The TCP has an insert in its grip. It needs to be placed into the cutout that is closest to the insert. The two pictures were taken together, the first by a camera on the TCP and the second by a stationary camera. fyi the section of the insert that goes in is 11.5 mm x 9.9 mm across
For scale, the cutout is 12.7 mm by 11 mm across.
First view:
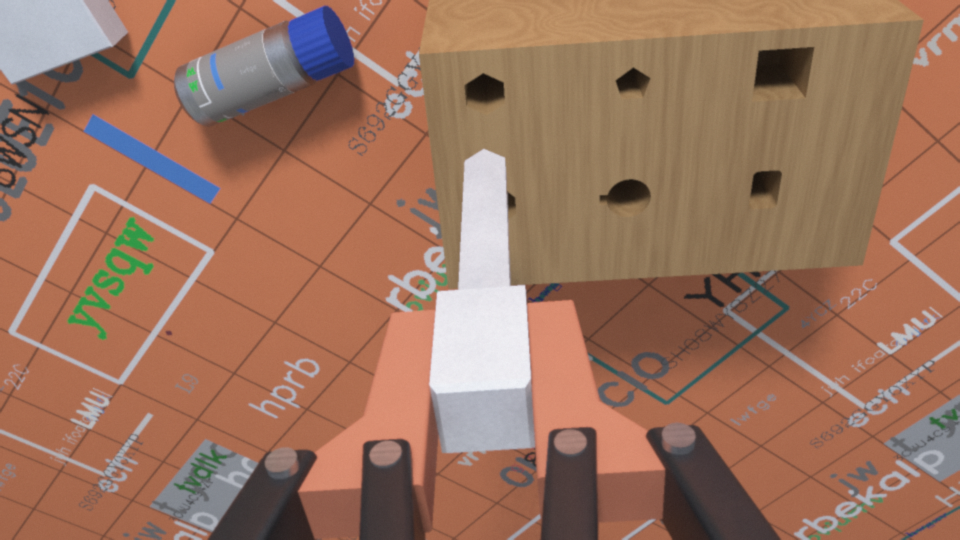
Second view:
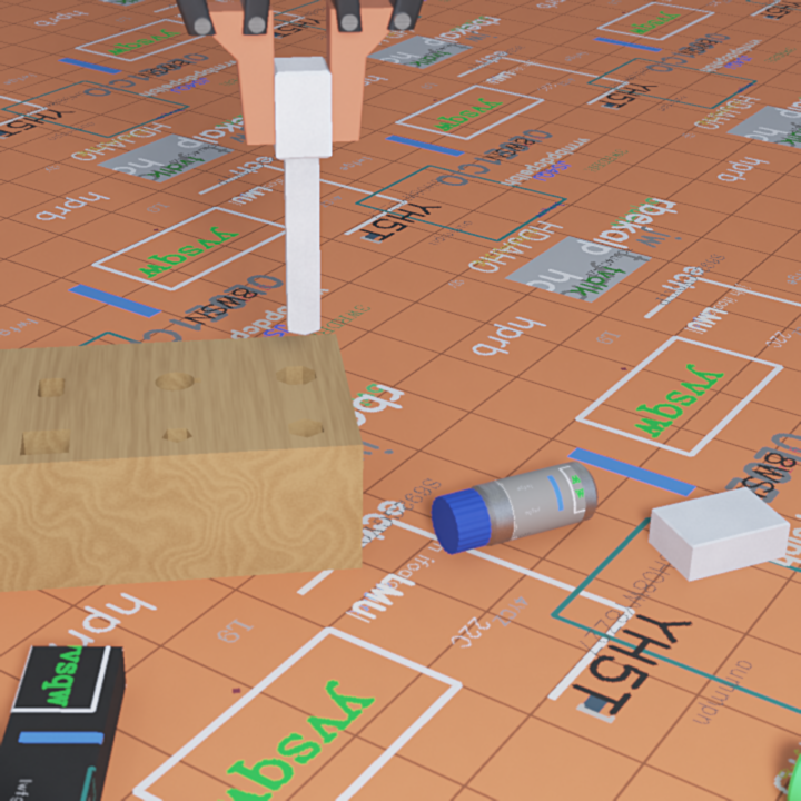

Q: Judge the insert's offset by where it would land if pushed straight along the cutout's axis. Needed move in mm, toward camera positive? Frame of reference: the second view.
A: 5 mm
